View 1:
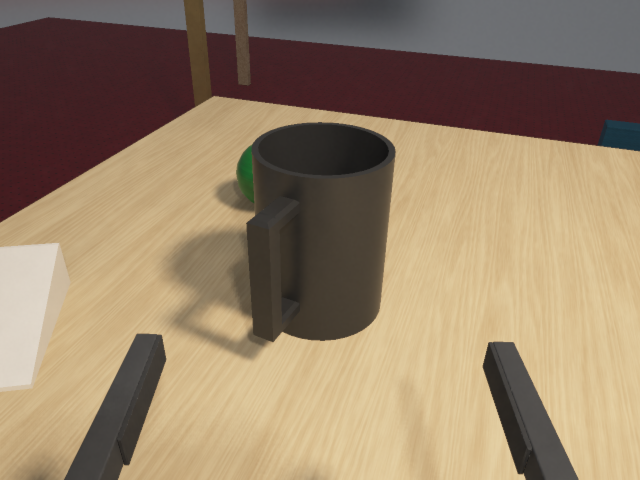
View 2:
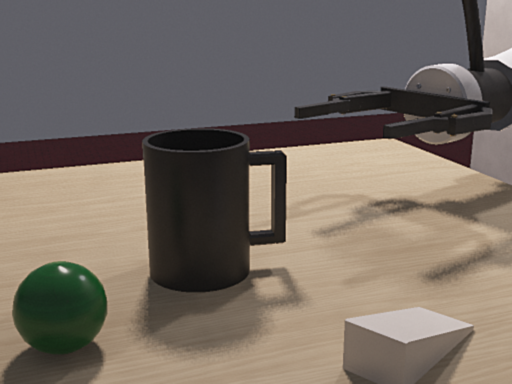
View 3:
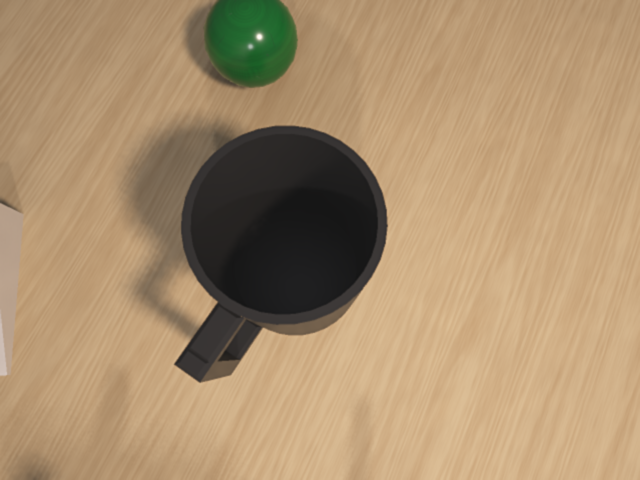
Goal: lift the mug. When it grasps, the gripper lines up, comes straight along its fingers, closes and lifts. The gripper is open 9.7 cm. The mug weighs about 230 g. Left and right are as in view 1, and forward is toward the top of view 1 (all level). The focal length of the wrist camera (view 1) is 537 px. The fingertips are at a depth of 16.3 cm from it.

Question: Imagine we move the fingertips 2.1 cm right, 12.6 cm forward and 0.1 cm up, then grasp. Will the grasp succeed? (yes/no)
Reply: no

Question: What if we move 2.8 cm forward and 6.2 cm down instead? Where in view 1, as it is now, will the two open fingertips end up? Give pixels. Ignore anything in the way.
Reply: (202, 410) and (439, 416)

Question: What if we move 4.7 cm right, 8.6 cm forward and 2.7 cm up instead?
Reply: (322, 152) and (558, 157)

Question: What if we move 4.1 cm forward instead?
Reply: (191, 269) and (456, 275)

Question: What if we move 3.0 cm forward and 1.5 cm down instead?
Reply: (190, 319) and (456, 325)

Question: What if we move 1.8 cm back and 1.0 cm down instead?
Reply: (153, 418) and (495, 426)

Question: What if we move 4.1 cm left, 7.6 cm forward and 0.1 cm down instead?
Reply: (111, 220) and (341, 225)

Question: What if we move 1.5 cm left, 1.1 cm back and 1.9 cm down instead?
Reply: (116, 417) and (434, 424)
